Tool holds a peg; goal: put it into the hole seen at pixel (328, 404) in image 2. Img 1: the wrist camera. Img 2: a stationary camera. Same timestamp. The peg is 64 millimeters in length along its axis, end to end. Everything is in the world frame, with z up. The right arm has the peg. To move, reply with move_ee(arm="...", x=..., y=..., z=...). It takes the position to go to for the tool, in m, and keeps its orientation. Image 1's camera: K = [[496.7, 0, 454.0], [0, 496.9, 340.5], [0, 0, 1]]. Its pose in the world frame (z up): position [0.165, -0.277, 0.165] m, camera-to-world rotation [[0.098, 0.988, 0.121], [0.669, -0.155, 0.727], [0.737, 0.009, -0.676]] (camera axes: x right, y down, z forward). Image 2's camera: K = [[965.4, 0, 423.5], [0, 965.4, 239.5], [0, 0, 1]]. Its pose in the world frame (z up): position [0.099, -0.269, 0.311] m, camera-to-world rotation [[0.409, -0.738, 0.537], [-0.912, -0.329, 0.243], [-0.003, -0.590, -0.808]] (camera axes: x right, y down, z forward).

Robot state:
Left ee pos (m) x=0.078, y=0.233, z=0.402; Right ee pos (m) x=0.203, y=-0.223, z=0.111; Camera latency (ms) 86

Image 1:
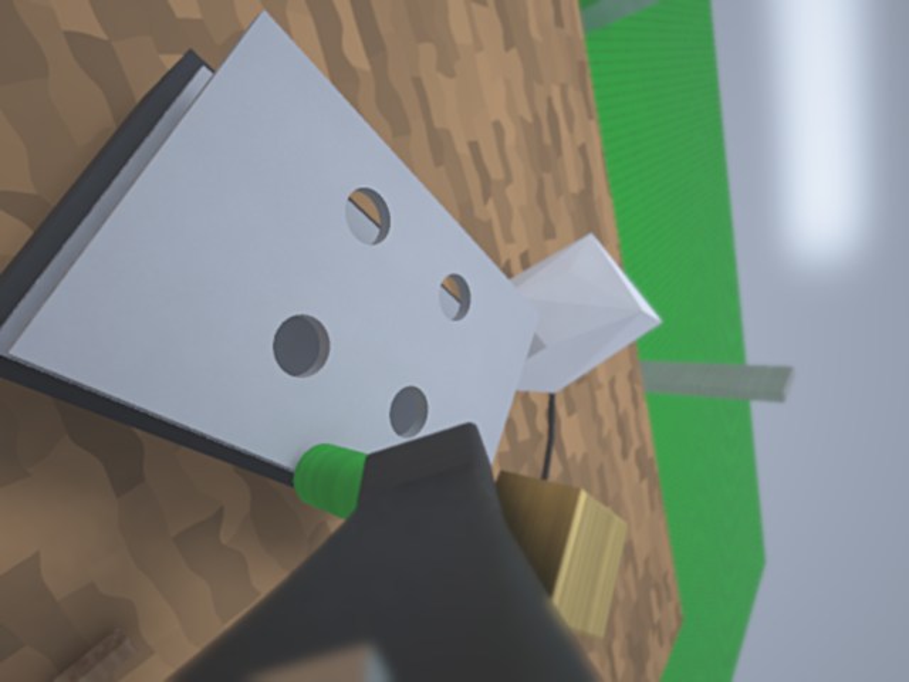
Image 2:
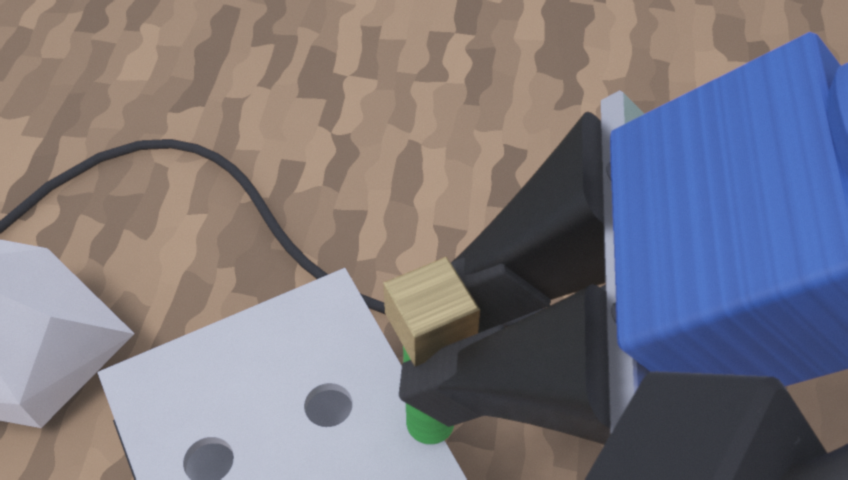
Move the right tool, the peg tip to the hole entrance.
move_ee(arm="right", x=0.197, y=-0.195, z=0.111)

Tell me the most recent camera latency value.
86 ms

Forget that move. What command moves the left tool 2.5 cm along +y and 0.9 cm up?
move_ee(arm="left", x=0.078, y=0.258, z=0.411)
